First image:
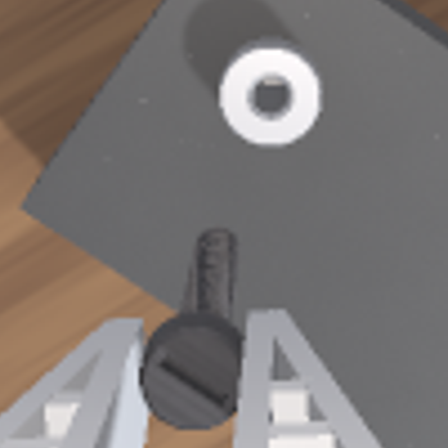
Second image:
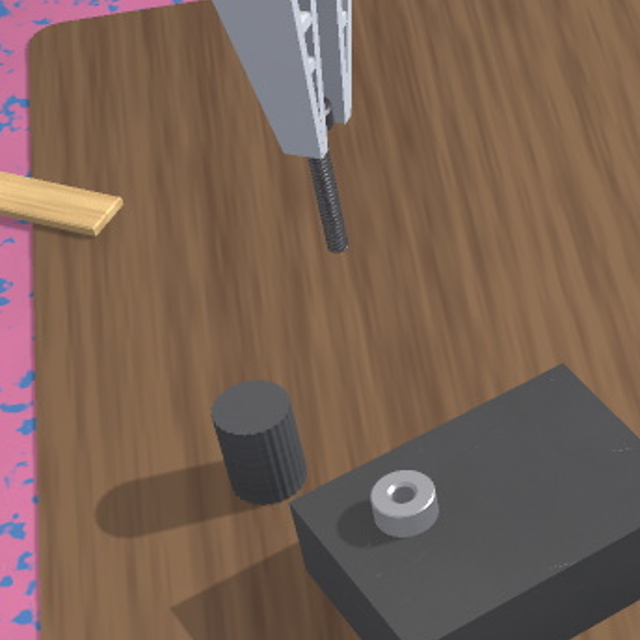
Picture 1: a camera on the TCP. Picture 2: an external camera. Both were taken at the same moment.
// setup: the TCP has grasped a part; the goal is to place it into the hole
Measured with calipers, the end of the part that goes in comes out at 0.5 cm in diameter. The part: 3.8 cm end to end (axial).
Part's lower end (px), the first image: [217, 247]
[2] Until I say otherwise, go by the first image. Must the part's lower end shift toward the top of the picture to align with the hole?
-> No
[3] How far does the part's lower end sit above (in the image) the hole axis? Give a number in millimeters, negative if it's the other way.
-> 1.0
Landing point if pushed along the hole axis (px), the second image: [391, 504]
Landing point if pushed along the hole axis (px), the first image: [241, 90]
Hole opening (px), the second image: [402, 492]
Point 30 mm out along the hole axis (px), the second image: [385, 408]
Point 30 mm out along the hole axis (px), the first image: [267, 140]
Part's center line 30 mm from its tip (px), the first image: [199, 346]
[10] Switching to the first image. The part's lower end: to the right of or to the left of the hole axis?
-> Left
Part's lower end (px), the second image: [338, 246]
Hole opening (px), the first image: [270, 96]
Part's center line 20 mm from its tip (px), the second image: [323, 175]
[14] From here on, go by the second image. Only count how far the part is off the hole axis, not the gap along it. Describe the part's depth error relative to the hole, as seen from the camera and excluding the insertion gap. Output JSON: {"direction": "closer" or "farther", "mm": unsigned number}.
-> {"direction": "closer", "mm": 3.3}
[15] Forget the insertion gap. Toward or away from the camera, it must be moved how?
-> Away from the camera
